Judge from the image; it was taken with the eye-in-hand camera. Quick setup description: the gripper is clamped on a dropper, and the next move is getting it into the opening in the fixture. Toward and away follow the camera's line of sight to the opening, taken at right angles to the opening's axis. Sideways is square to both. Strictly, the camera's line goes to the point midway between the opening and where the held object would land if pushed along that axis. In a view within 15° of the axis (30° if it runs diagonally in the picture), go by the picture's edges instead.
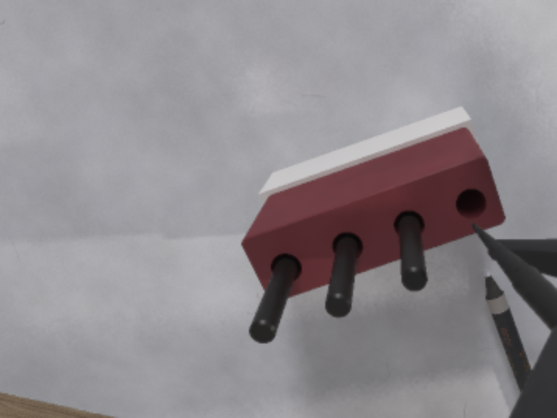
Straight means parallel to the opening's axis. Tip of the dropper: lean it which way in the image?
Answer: Right

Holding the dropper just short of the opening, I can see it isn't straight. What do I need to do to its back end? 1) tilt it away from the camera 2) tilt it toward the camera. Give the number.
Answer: 2

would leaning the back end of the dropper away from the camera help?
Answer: no

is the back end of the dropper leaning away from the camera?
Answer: yes

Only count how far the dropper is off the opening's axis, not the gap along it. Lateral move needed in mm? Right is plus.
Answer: 2.2 mm

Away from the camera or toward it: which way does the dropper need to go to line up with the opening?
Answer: away

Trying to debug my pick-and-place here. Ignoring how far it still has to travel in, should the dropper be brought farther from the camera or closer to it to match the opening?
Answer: Farther
